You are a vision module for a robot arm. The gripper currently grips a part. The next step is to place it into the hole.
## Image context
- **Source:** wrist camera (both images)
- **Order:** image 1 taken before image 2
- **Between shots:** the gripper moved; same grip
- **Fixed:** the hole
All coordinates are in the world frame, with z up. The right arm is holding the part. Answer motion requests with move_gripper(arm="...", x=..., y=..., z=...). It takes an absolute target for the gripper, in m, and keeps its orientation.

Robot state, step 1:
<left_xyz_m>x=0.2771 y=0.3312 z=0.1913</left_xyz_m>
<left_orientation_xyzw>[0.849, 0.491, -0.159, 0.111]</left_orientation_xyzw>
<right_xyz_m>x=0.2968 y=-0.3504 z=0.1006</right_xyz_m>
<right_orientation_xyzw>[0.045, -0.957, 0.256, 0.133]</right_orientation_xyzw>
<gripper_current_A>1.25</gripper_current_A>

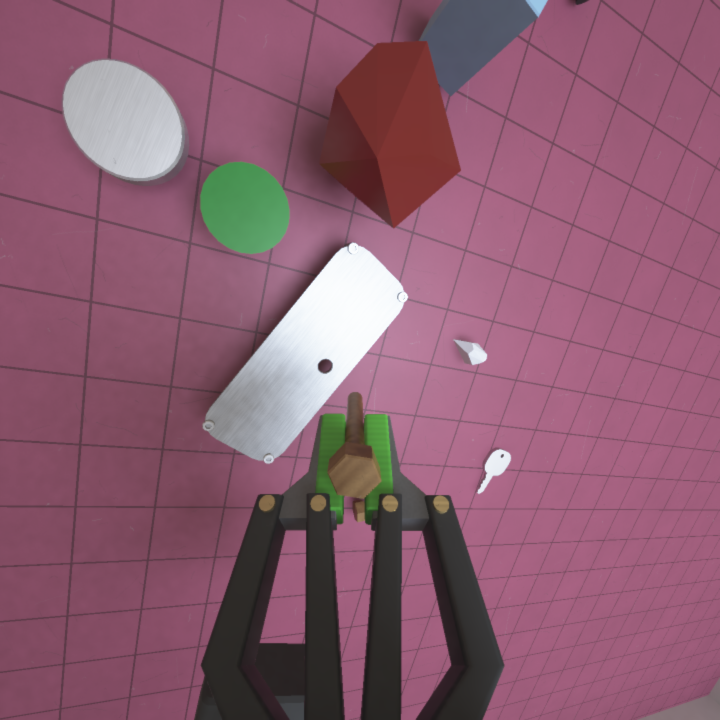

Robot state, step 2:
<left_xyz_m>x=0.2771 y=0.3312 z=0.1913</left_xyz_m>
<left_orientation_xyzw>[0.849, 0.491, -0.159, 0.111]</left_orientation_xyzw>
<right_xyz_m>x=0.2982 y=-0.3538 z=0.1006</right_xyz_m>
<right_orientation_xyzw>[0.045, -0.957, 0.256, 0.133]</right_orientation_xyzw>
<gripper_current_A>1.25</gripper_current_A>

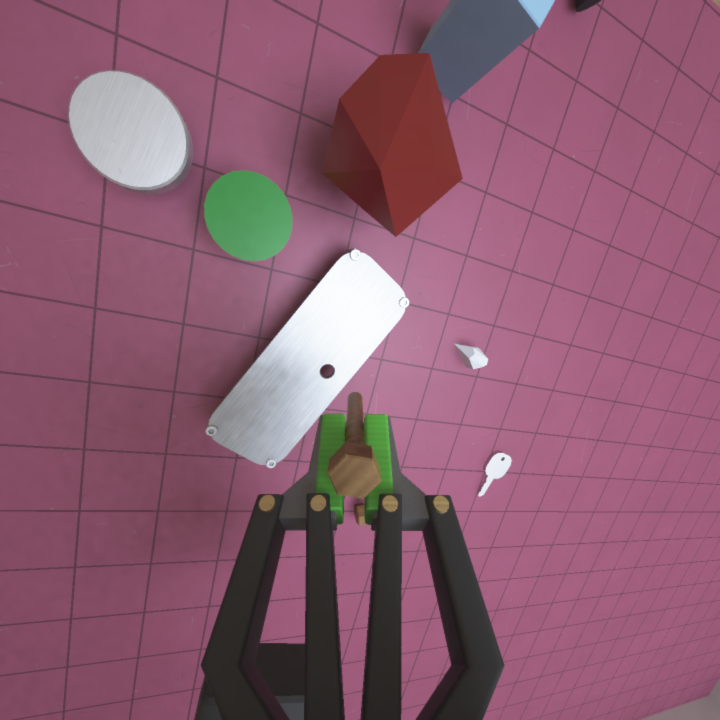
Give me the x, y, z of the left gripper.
x=0.2771 y=0.3312 z=0.1913

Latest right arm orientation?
[0.045, -0.957, 0.256, 0.133]

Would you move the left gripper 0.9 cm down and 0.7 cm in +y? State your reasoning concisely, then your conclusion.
Now at x=0.2771 y=0.3312 z=0.1913
Move by x=0.0000 y=0.0070 z=-0.0090
x: 0.2771 + 0.0000 = 0.2771
y: 0.3312 + 0.0070 = 0.3382
z: 0.1913 - 0.0090 = 0.1823
=> move_gripper(arm="left", x=0.2771, y=0.3382, z=0.1823)
